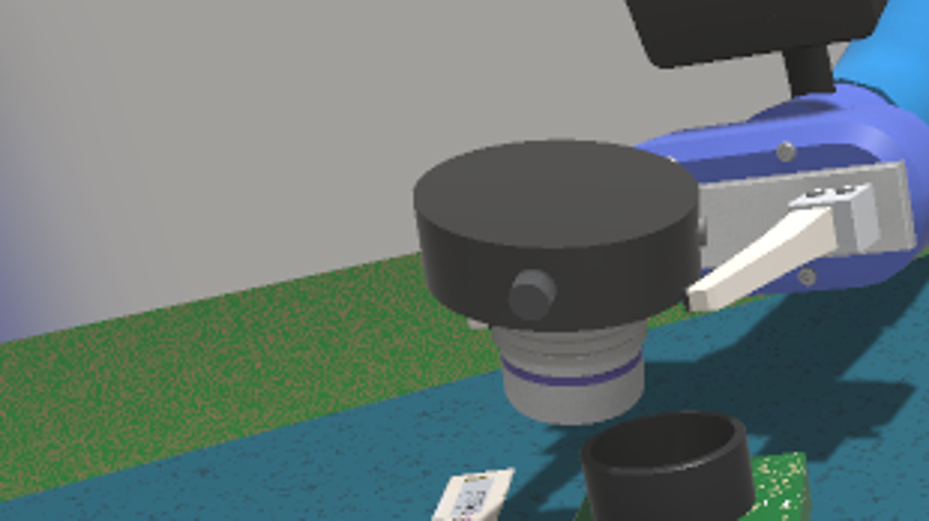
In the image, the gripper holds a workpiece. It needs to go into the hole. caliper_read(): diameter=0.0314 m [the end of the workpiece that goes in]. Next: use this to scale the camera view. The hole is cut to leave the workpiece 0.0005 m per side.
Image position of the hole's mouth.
(662, 439)
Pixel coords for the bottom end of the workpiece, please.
(575, 390)
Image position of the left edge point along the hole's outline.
(590, 452)
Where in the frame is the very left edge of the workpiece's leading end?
(509, 395)
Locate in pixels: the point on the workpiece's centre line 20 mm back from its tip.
(569, 311)
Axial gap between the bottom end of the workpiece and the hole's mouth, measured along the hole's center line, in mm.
9 mm
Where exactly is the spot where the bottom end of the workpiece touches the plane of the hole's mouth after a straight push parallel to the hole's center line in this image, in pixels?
(583, 425)
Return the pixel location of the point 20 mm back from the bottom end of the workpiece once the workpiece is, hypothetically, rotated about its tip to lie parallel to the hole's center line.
(557, 305)
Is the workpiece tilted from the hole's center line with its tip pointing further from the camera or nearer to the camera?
further
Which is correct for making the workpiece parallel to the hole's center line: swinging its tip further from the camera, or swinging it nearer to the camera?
nearer
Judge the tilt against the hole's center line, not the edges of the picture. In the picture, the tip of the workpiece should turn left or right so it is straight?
right
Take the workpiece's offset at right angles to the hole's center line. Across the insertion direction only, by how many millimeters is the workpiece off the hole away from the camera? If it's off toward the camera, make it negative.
+19 mm
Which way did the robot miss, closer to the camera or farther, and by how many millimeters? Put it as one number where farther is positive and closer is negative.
+19 mm
